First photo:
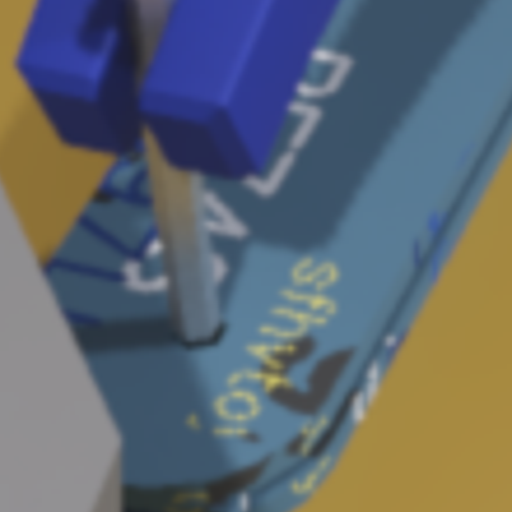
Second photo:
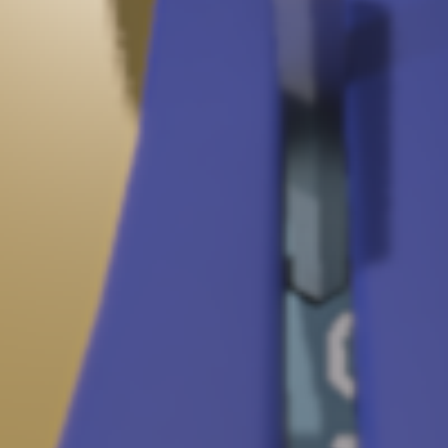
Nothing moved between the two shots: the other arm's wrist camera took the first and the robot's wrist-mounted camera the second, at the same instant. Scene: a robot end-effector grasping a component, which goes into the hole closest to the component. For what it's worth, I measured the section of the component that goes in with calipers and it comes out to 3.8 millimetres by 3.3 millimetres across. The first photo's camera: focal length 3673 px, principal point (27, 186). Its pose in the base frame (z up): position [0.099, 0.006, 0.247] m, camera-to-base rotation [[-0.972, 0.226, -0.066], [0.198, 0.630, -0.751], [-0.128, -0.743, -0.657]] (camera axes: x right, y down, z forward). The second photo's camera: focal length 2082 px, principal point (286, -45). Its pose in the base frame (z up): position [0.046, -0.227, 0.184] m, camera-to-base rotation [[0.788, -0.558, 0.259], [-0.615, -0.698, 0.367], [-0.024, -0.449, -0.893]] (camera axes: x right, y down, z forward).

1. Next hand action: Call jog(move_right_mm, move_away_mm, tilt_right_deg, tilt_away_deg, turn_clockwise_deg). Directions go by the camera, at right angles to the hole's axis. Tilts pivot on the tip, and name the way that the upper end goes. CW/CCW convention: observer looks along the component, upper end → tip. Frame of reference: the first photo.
jog(0.2, -0.1, 0, 0, 0)
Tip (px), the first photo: (196, 327)
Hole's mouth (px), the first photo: (199, 329)
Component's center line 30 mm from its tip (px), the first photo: (155, 23)
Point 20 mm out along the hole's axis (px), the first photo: (172, 131)
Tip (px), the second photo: (319, 273)
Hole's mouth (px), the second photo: (316, 273)
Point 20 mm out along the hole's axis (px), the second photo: (312, 160)
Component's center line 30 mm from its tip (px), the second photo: (313, 89)
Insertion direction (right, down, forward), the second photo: [0.02, 0.45, 0.89]
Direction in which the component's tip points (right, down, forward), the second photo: [0.03, 0.45, 0.89]
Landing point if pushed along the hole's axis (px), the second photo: (320, 273)
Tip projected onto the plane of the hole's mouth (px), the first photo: (196, 328)

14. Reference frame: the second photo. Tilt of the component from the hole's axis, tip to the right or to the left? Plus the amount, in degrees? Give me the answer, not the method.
0°
